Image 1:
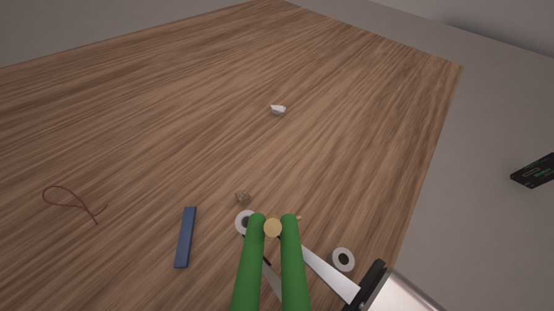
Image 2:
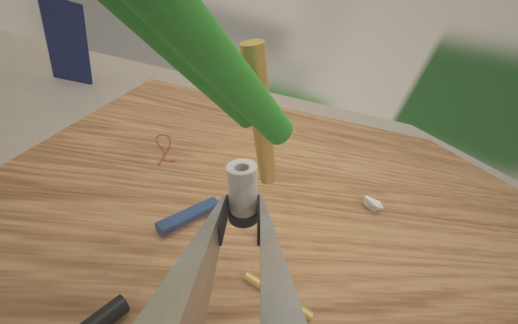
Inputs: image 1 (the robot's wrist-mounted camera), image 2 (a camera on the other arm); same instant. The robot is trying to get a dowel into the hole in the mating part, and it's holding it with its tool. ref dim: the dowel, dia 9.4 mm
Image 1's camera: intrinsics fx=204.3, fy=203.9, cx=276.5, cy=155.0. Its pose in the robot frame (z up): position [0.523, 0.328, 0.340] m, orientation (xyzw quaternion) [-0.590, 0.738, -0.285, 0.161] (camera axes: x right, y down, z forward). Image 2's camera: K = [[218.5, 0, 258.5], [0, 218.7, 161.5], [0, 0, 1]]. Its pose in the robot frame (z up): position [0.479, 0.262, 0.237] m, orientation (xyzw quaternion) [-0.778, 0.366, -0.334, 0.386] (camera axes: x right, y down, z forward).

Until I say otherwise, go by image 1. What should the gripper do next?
Swing the dowel's back end 4° left and 13° up in the image, pivoting on its leading end. Shift the dowel 2.29 cm left and 0.13 cm down in the image. Then slide it straight in.

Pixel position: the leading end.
(272,219)

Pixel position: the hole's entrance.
(246,221)

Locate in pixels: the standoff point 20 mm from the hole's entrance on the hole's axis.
(241,217)

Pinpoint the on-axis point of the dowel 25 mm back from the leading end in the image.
(272,221)

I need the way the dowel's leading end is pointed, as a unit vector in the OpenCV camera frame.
[-0.02, 0.25, 0.97]

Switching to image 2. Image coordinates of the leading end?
(268,178)

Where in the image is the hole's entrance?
(241,166)

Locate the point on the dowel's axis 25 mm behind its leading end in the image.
(264,145)

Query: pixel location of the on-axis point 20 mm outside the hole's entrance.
(240,138)

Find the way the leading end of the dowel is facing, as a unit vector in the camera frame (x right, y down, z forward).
[0.11, 0.73, 0.67]

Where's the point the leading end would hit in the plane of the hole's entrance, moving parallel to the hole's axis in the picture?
(268,180)

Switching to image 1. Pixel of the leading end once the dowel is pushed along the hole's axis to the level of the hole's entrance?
(273,220)
